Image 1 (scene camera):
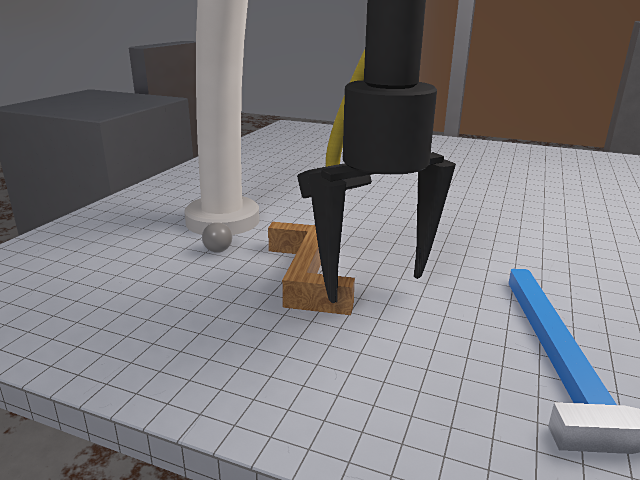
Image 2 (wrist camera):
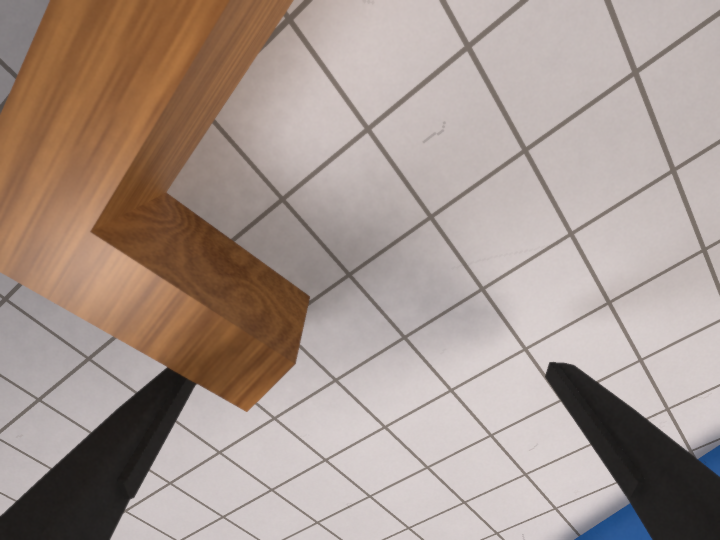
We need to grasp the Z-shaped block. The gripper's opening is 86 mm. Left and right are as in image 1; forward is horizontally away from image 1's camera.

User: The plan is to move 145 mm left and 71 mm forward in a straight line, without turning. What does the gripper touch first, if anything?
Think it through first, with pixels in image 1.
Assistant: Path of the gripper's tip: [377, 289] to [228, 252]
Height above the table: 17 mm to 17 mm
After 18 mm, a finger hits the Z-shaped block at [314, 283].
Answer: The Z-shaped block
